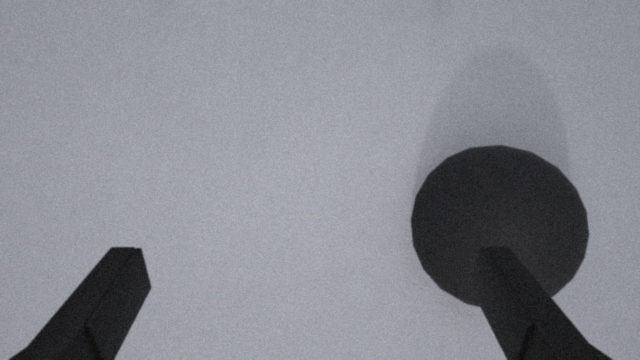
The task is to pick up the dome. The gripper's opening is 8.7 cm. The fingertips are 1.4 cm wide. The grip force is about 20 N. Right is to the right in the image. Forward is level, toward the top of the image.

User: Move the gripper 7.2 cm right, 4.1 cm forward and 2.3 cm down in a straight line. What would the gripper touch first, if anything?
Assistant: Nothing
